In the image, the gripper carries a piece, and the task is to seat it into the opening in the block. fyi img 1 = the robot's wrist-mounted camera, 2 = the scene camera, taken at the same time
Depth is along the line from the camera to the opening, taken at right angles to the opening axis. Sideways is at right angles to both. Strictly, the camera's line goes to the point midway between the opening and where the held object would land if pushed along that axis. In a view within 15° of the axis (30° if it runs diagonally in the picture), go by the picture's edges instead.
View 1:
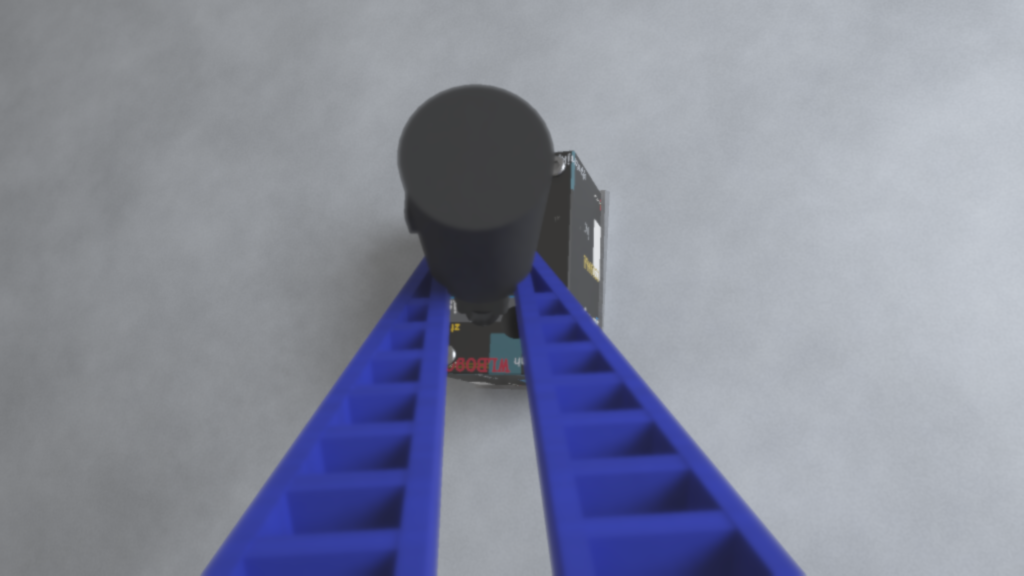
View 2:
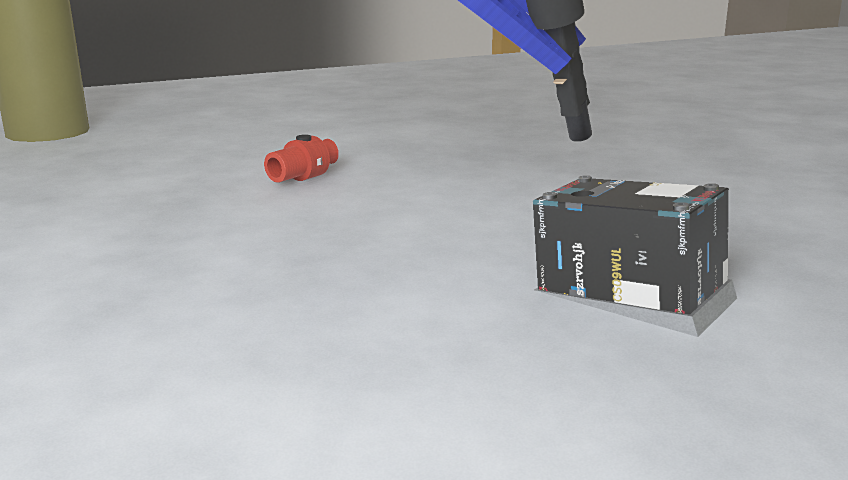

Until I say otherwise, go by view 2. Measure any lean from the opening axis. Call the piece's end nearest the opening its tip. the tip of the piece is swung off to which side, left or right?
right
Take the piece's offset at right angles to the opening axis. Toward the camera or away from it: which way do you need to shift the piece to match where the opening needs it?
Toward
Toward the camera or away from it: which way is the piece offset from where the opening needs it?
Away
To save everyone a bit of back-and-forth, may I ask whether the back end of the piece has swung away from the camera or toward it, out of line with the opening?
Toward
